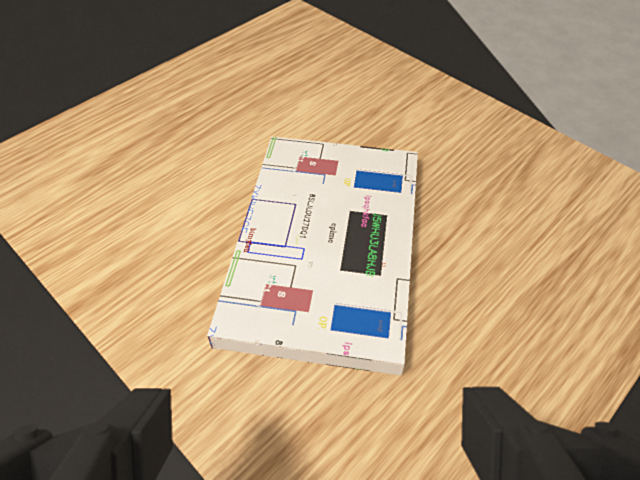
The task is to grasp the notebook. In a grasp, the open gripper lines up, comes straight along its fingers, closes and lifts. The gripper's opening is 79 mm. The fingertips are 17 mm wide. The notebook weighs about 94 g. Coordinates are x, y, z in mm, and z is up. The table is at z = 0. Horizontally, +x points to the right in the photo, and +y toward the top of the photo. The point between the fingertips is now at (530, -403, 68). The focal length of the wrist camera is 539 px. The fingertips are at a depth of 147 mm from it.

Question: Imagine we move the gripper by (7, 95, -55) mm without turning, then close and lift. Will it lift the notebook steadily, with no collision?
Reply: No

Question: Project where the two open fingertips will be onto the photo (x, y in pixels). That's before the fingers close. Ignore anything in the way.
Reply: (247, 259) and (418, 258)

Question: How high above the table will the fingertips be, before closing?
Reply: 13 mm
